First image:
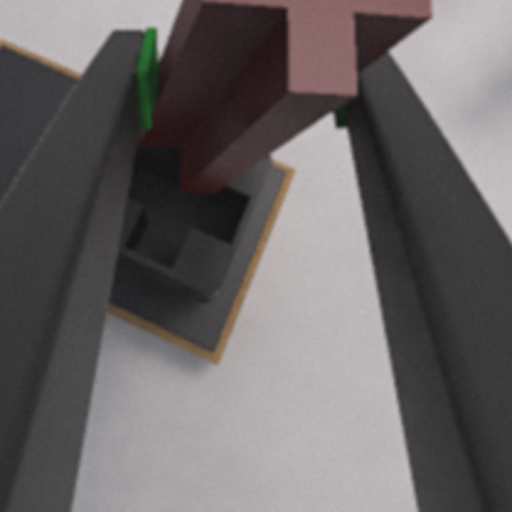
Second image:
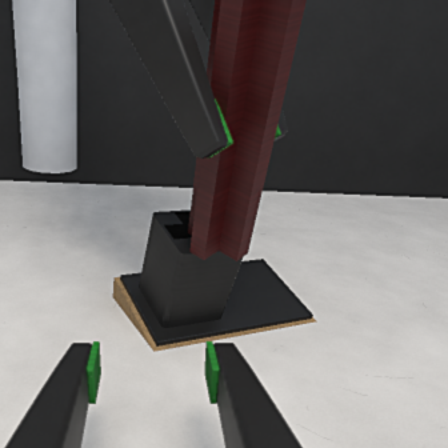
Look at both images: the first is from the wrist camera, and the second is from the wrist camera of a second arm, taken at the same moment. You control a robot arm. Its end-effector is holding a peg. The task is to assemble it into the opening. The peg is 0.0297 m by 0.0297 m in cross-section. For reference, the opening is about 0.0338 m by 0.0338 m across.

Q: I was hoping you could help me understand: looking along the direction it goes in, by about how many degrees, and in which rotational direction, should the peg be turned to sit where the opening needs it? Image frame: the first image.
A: 23° clockwise

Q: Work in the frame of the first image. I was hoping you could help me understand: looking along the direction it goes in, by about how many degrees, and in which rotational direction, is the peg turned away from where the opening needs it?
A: 23° counterclockwise

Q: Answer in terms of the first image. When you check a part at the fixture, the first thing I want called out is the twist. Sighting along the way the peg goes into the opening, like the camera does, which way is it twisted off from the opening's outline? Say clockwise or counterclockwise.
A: counterclockwise

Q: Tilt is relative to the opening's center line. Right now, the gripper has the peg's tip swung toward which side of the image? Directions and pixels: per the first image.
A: Left

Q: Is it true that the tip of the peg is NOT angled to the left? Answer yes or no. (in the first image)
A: no

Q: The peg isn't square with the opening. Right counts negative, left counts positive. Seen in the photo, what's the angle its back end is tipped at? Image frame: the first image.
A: -7°

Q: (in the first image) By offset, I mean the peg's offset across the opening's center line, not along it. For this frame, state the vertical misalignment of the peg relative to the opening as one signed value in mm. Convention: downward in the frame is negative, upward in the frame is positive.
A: +14.5 mm

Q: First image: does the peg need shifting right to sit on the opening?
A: no

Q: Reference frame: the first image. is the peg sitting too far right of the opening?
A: yes

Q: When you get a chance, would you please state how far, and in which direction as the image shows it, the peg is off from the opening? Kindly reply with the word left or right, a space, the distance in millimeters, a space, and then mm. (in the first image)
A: right 4.6 mm

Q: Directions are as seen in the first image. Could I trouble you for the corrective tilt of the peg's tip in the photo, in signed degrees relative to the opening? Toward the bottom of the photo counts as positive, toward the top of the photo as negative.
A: +3°

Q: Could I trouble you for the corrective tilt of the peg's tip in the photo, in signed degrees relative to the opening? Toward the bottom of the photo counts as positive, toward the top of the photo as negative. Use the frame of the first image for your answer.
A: +3°
